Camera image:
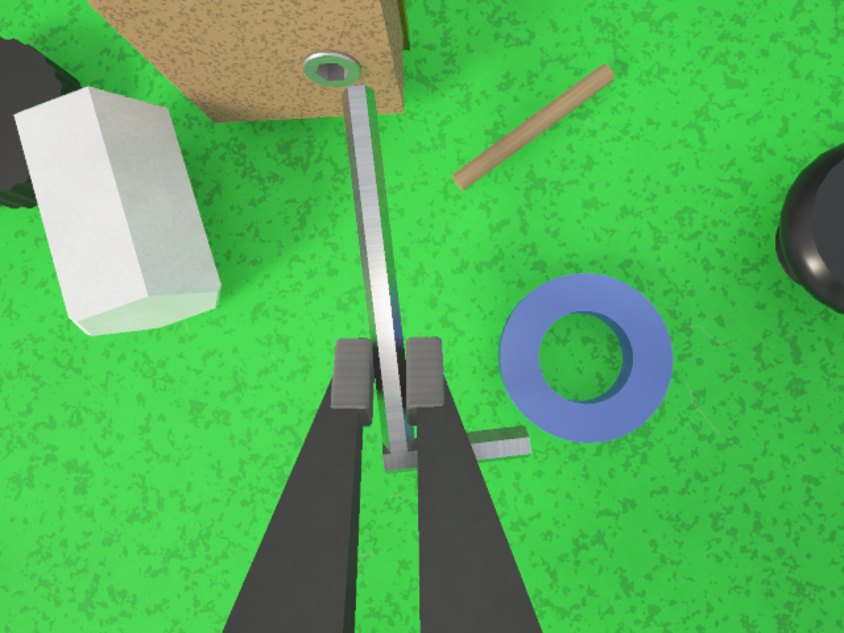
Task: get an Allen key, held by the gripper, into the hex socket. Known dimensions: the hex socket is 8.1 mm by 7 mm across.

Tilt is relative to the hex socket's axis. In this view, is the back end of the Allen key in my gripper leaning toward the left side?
No
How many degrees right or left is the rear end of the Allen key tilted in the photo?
6° right.
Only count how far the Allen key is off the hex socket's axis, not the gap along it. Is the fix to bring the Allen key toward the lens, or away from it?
Away from the lens, 4.5 mm.
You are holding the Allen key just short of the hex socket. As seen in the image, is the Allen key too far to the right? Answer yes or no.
Yes
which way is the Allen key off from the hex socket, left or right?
right
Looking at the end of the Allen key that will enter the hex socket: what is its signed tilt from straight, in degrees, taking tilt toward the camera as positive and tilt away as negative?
5°
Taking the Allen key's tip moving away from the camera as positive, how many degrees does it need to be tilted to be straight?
5°
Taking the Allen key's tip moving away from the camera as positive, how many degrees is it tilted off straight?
-5°
